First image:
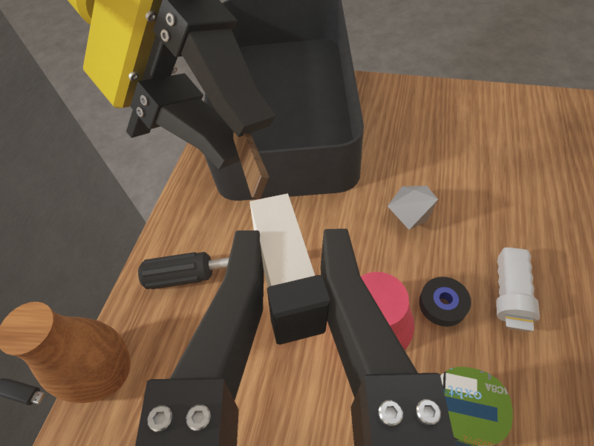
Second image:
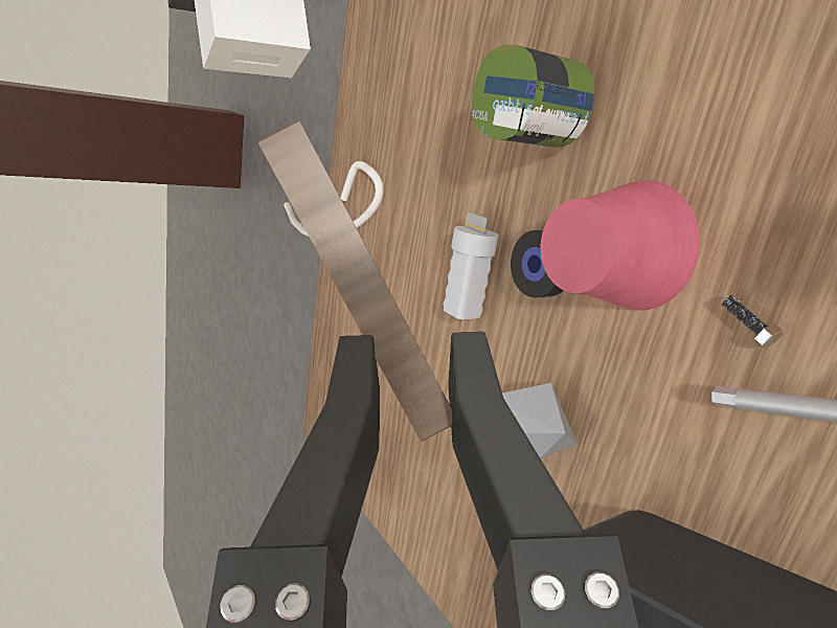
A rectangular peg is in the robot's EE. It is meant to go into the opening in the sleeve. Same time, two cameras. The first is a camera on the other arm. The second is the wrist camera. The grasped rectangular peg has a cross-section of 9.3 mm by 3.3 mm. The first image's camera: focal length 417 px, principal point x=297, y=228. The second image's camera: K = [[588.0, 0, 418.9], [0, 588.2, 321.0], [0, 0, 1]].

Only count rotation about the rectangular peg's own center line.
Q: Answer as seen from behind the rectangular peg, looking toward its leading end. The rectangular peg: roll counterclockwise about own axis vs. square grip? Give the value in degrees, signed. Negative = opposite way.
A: -4
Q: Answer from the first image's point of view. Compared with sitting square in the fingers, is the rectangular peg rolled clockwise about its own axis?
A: No
